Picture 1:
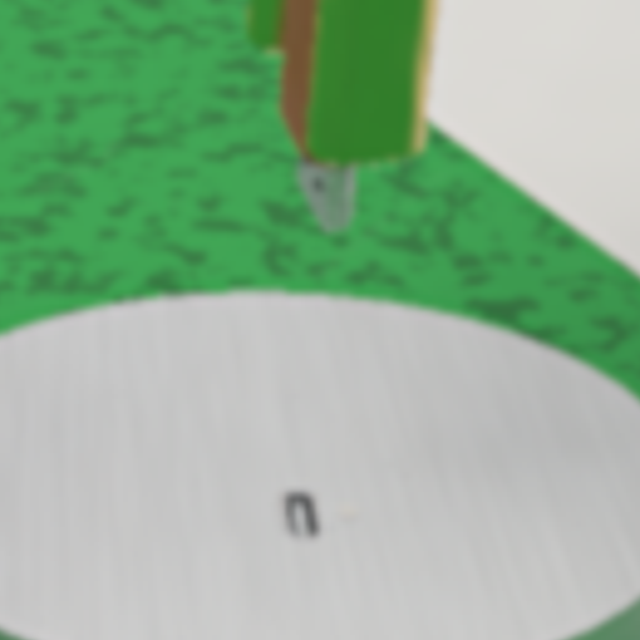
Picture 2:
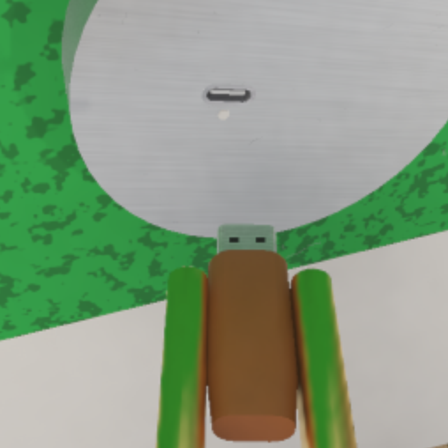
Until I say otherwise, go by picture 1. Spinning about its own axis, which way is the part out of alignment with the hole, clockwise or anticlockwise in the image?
It's out anticlockwise.
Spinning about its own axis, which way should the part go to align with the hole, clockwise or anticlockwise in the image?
It should go clockwise.
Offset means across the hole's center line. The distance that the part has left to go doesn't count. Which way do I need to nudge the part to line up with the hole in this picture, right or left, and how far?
Left, 0.8 mm
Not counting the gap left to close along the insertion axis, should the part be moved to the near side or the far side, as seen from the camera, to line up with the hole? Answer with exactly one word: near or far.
far
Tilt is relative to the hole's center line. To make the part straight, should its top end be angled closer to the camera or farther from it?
It should be angled farther from the camera.
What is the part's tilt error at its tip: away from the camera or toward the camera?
The tip is off by 15° away from the camera.
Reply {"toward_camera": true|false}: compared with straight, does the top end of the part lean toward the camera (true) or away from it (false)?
{"toward_camera": true}
